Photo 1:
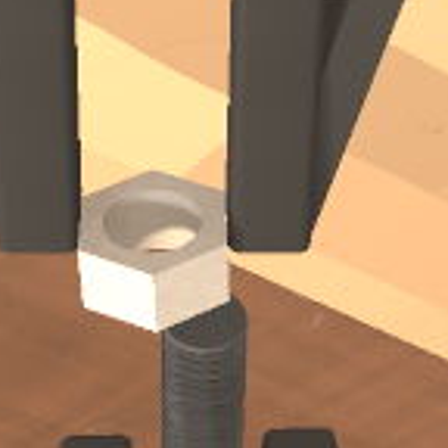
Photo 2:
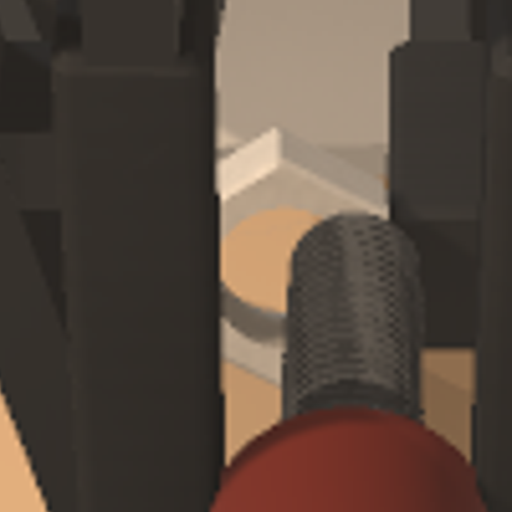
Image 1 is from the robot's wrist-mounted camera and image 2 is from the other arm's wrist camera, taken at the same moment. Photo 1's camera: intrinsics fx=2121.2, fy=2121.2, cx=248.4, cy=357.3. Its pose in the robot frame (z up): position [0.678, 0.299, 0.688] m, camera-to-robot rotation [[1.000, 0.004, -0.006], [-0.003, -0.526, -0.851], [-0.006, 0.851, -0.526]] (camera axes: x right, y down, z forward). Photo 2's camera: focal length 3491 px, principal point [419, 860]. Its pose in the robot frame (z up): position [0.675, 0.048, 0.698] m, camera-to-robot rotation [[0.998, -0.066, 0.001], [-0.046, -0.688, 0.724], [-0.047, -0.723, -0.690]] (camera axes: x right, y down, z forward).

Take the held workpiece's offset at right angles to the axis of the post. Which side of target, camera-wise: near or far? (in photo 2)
Far.

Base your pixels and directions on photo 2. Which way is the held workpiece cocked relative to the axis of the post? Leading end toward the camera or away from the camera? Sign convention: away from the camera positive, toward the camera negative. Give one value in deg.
-8

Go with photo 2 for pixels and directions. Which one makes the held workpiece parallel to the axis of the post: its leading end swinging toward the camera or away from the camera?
away

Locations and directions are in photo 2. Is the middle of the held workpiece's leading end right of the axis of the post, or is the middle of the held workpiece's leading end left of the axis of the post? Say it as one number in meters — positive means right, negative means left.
-0.0031

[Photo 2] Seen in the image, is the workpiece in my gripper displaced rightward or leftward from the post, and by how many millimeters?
Leftward, 3.1 mm

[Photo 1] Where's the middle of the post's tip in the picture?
[204, 317]

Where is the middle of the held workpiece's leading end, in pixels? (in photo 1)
[156, 280]

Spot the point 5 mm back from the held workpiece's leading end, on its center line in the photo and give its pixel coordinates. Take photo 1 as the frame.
[152, 221]

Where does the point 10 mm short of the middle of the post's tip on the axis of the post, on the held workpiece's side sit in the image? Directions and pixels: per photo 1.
[206, 215]

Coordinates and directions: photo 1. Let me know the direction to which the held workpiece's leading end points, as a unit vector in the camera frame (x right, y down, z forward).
[0.03, 0.74, 0.68]

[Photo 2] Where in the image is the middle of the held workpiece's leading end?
[284, 278]

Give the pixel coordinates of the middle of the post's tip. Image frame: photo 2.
[354, 270]

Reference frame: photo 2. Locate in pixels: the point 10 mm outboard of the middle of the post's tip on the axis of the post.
[355, 174]

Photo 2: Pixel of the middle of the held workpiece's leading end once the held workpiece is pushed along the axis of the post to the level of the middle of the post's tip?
[283, 300]

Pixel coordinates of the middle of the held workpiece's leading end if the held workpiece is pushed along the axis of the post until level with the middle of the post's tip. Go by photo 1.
[157, 301]
